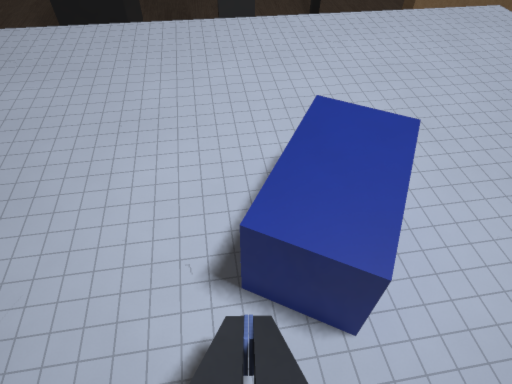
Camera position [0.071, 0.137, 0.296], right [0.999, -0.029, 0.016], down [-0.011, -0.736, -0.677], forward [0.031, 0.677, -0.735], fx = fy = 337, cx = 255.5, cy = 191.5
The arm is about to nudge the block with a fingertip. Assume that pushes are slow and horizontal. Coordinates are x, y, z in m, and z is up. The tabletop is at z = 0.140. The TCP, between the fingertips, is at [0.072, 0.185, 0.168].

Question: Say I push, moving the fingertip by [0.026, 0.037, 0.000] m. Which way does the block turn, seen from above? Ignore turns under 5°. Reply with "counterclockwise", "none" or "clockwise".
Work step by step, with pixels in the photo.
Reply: The push goes from [248, 330] to [305, 246].
In the photo, it goes mostly up.
The center of mass is at [334, 201].
The push's line passes through the center of mass.
Pushing up, through the center of mass, slides it with almost no turn.
Answer: none
